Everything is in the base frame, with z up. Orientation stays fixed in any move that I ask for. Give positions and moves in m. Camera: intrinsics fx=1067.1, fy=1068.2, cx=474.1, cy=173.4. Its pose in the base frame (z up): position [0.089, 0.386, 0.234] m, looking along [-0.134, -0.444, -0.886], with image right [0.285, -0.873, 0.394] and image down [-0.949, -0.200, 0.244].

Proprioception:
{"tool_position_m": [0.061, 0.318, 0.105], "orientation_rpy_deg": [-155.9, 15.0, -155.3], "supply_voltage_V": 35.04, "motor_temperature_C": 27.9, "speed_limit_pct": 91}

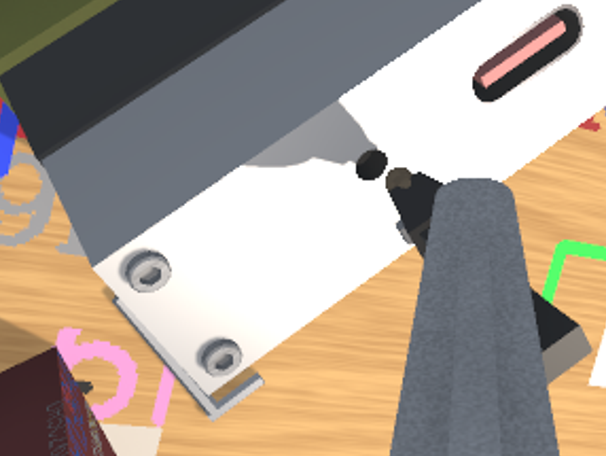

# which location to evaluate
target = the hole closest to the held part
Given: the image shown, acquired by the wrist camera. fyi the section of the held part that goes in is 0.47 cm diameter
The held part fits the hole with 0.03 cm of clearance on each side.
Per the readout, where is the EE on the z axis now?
0.105 m
